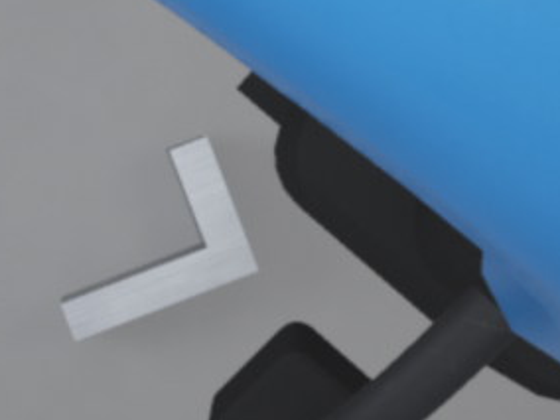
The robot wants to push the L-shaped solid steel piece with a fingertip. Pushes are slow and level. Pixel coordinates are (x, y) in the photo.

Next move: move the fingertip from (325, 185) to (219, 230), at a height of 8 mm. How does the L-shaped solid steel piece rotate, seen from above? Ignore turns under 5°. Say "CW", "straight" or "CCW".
straight
